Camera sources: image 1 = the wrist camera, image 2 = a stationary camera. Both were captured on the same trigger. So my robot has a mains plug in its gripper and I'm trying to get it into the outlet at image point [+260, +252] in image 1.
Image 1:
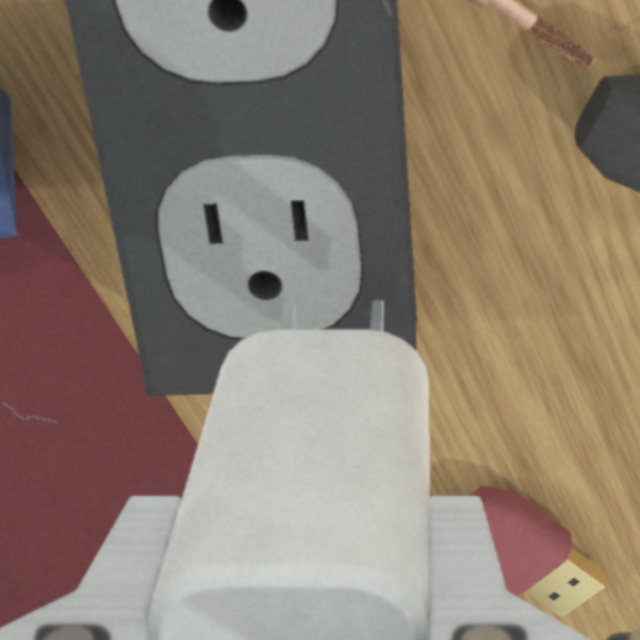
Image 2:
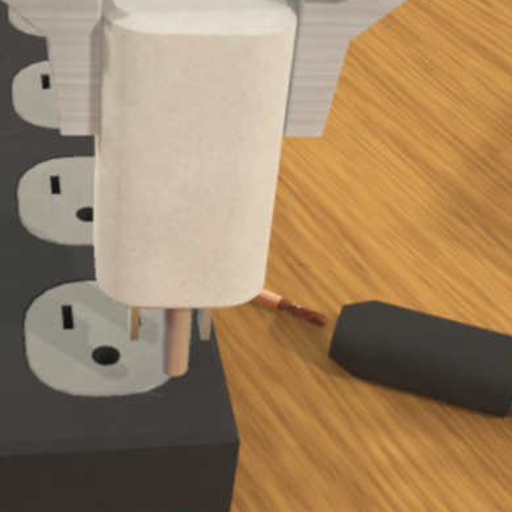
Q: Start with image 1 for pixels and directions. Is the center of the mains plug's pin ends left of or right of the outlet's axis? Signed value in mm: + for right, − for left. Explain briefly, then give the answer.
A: Tip at [336, 348], outlet at [260, 252]
Gap along the axis ≈ 7.4 mm
Pushed straight in, it lands at [339, 320]
Its miss has a component of 89.9 px right
Scale that way ≈ 6.66 px/mm
Offset = 89.9 / 6.66 = 13.5 mm
Answer: 13.5
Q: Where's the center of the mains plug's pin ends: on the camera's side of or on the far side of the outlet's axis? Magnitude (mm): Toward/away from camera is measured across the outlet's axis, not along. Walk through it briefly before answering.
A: Image 1: tip at [336, 348], outlet at [260, 252]
Image 2: tip at [170, 348], outlet at [103, 333]
Let g be the gap along the axis, d the offset away from image 1's camera, and s the offset to the right in image 1
s ≈ 13.5 mm
In image 1 it looks 11.2 mm out along the axis: 0.53 g + 0.84 d - 0.06 s = 11.2
In image 2 it looks -2.4 mm out along the axis: 0.73 g - 0.67 d - 0.1 s = -2.4
Solving: g = 7.4 mm, d = 9.6 mm
Answer: Far side, 9.6 mm
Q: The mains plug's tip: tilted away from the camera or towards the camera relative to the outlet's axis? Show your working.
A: Tip at [336, 348]
50 mm back along its center line: [304, 580]
If it were straight, that would be at [303, 613]
The difference has a component of 31.2 px towards the camera
At about 6.41 px/mm, that's 31.2 / 6.41 = 4.9 mm
Its rear end leans asin(4.9 / 50) = 6° that way, so its tip points away from the camera
Answer: Away
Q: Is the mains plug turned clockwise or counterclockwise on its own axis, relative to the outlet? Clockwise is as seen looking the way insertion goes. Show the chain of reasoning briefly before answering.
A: Across its tip, its midline runs from [288, 348] to [384, 348]
Matched to the outlet, that would run from [288, 350] to [383, 346]
So it's rolled about 3° clockwise
Answer: Clockwise
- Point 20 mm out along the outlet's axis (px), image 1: [241, 330]
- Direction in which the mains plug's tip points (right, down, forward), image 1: [0.00, -0.42, 0.91]
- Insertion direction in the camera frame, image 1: [0.01, -0.50, 0.86]
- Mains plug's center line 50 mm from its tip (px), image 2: [188, 85]
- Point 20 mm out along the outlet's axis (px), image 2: [105, 250]
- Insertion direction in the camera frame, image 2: [-0.05, 0.73, 0.68]
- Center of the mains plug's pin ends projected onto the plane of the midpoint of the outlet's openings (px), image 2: [168, 378]
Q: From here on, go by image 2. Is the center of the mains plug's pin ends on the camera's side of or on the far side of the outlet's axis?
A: Camera's side
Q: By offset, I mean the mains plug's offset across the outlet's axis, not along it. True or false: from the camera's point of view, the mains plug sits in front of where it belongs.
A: True
